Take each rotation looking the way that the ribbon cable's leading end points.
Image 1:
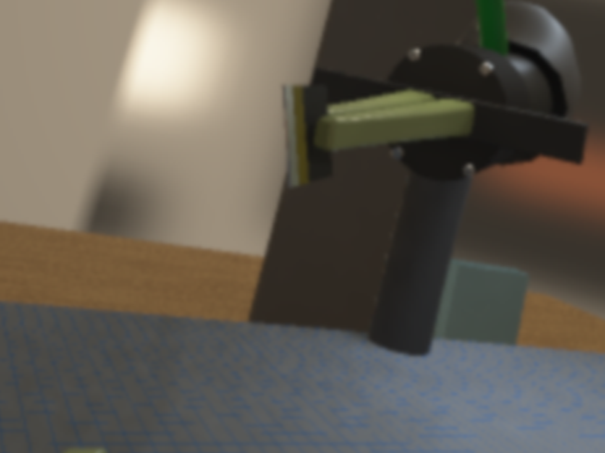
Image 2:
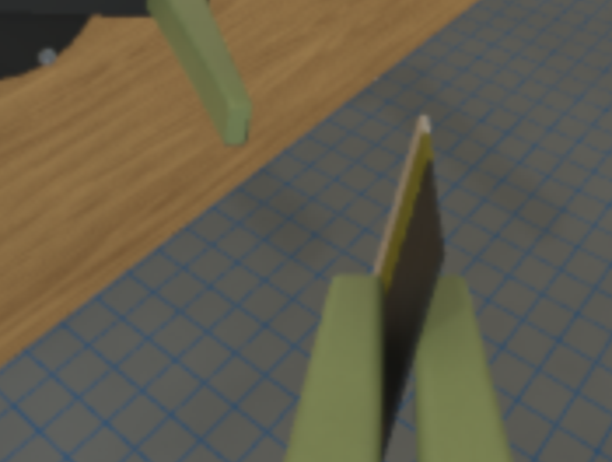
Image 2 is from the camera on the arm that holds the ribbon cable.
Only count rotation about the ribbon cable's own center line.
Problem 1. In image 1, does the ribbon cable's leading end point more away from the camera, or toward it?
Toward
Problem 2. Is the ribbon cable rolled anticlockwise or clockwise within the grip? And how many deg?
Clockwise, 16.6°
